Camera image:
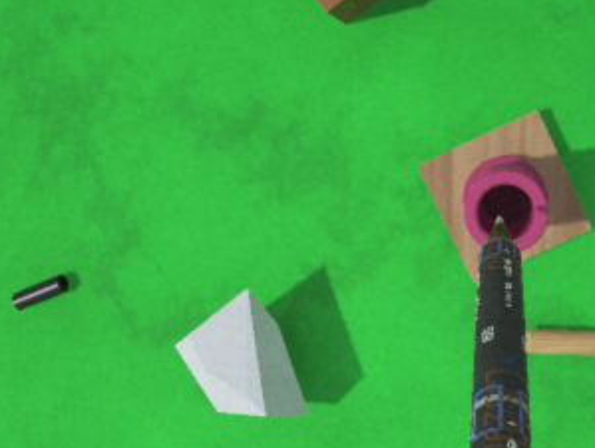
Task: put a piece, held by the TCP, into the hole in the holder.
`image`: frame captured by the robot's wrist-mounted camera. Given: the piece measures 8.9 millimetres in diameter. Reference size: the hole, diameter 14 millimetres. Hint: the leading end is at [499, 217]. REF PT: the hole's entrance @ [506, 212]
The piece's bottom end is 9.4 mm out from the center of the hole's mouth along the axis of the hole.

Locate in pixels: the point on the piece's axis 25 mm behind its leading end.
[500, 269]
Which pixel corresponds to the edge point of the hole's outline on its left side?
[477, 212]
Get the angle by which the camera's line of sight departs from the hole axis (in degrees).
6.8 deg
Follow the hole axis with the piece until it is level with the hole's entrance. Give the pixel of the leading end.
[499, 213]
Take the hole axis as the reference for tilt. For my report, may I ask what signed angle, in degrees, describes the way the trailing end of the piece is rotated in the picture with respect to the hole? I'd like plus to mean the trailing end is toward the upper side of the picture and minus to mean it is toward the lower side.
-17.6°
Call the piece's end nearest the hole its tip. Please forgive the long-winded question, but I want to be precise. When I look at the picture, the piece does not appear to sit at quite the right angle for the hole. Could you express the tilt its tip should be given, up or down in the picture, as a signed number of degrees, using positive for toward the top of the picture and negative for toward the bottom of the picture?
-17.6°
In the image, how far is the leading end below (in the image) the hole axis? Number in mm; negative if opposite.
0.1
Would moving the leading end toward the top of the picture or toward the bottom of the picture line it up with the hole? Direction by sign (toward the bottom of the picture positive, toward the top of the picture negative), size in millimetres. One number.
-0.1
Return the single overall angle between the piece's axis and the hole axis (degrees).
17.7 deg
